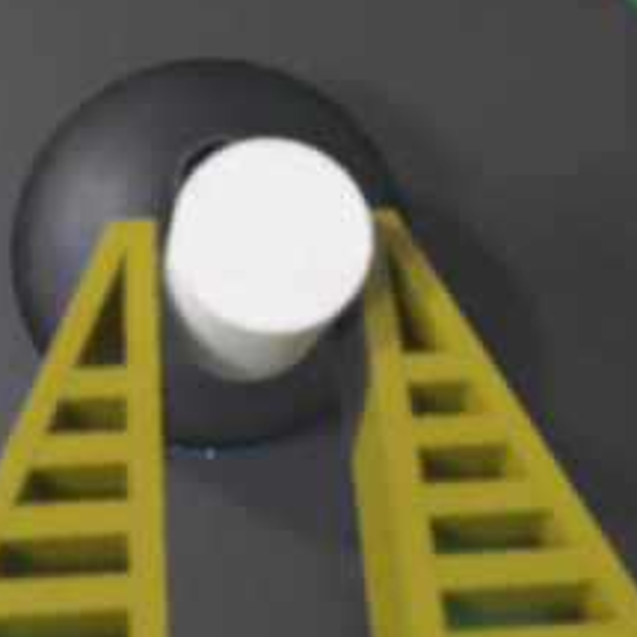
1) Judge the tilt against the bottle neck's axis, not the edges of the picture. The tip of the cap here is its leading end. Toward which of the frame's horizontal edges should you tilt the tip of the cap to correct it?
Toward the top edge

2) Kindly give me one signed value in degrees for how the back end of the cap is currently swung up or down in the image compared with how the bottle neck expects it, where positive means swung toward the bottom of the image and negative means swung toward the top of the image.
-4°

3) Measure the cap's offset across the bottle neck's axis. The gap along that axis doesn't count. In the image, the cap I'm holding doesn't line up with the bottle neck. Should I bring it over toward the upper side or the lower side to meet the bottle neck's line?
upper

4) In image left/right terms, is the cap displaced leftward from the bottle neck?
No

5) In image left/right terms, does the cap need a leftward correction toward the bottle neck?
Yes

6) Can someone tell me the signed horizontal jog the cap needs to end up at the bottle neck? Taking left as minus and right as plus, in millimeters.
-1.7 mm

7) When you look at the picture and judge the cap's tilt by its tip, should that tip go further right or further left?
The tip should go further right.

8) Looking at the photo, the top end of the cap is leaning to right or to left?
right

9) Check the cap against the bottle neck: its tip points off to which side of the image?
Left
